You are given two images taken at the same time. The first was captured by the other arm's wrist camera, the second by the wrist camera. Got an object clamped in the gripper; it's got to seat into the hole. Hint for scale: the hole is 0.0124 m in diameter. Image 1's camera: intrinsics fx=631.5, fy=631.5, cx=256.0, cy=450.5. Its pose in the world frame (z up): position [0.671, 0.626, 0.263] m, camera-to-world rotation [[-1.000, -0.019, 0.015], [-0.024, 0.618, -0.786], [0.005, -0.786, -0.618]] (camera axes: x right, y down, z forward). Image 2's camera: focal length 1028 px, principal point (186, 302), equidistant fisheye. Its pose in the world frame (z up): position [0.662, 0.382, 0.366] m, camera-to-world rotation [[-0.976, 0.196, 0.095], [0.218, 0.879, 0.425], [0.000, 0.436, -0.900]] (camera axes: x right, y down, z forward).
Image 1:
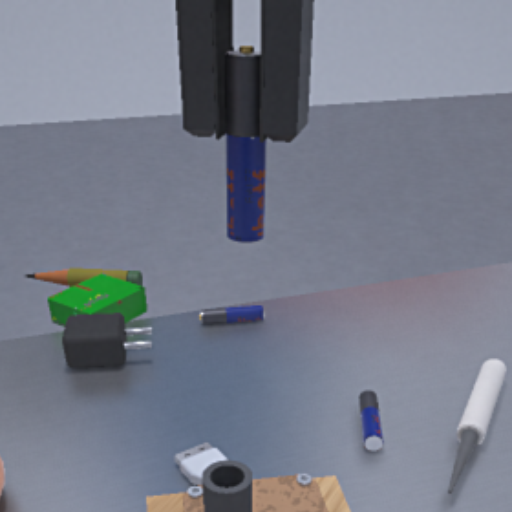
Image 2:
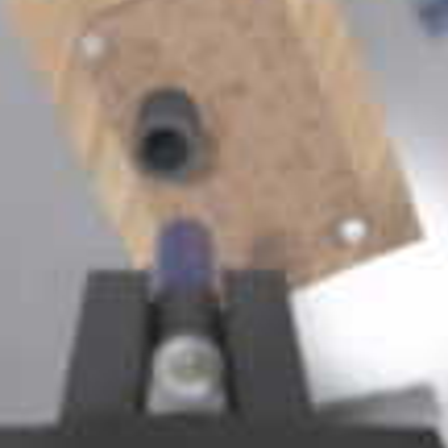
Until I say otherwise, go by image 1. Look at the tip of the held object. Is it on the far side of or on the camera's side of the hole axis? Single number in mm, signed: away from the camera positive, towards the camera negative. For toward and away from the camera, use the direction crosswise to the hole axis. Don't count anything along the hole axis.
7
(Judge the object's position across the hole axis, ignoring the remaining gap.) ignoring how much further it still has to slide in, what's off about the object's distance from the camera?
it's too far
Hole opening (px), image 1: (227, 476)
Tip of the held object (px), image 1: (245, 236)
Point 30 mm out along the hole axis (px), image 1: (225, 405)
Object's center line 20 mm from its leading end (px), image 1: (246, 160)
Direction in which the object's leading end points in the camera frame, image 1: [-0.02, 0.79, 0.62]
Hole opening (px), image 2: (165, 149)
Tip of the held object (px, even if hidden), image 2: (184, 244)
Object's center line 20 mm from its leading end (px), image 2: (185, 293)
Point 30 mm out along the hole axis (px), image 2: (162, 189)
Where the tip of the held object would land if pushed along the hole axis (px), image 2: (185, 117)
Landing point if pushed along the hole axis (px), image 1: (246, 463)
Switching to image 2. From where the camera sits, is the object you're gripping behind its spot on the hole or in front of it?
In front
